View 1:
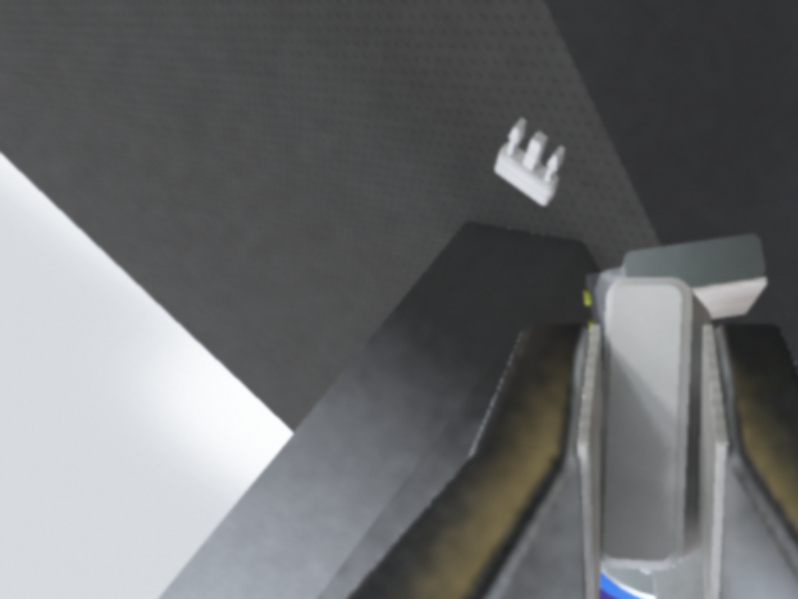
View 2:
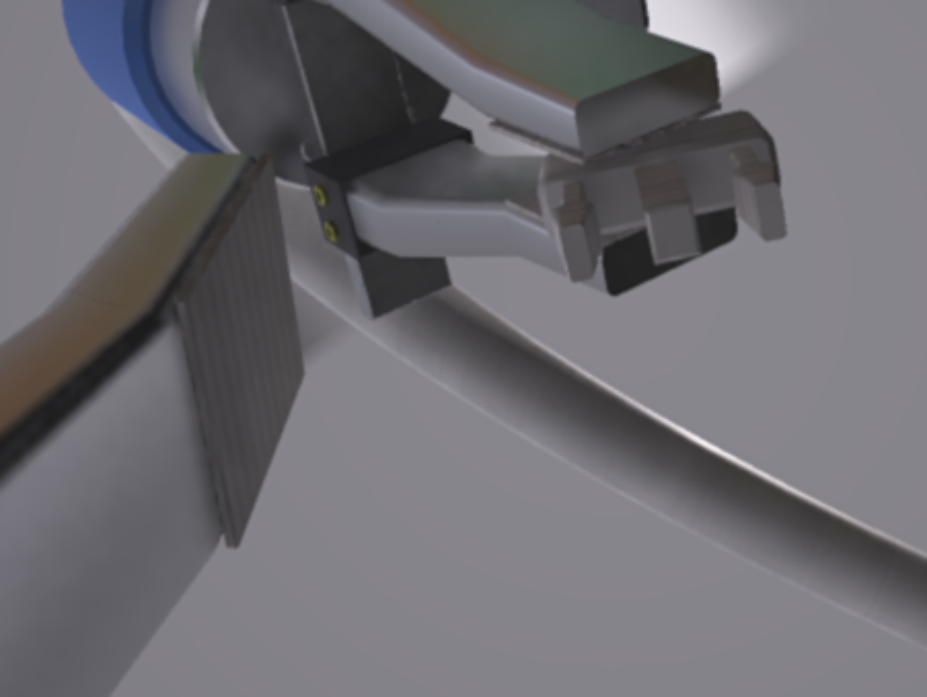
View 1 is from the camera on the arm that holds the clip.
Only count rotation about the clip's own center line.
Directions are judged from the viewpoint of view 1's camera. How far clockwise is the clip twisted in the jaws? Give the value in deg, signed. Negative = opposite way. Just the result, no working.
+2

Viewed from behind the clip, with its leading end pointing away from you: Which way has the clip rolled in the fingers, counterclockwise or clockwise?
clockwise

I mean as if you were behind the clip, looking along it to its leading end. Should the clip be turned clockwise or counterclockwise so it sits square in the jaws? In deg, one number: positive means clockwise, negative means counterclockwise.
-2
